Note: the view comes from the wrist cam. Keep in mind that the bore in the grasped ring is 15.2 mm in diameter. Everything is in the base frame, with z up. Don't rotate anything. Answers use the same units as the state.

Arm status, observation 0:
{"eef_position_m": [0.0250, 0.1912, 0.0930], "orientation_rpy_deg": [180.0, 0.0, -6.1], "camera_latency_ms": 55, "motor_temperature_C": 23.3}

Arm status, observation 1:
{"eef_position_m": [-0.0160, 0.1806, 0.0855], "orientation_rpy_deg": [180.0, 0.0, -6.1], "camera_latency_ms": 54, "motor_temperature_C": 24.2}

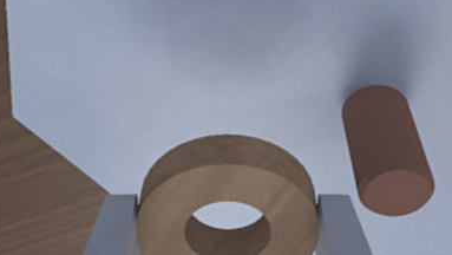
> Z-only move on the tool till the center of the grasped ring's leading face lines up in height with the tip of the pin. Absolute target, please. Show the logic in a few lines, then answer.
Now at [-0.0160, 0.1806, 0.0855]
Move by [0.0000, 0.0000, -0.0027]
x: -0.0160 + 0.0000 = -0.0160
y: 0.1806 + 0.0000 = 0.1806
z: 0.0855 - 0.0027 = 0.0828
=> [-0.0160, 0.1806, 0.0828]
